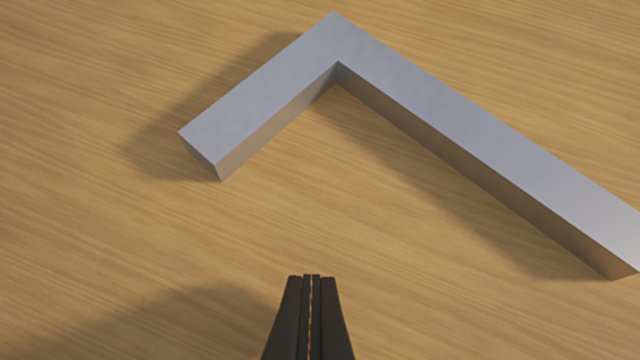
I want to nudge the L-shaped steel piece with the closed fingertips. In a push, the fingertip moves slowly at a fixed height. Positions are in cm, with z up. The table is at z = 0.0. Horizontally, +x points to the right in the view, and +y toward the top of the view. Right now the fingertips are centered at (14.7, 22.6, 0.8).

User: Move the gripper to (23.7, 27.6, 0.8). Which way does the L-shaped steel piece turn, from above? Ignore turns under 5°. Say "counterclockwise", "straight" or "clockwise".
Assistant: counterclockwise

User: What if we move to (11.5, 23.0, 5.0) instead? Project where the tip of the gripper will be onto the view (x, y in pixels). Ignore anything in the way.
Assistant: (144, 242)

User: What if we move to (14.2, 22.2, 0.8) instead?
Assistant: (292, 314)

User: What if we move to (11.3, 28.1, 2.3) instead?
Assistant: (202, 109)
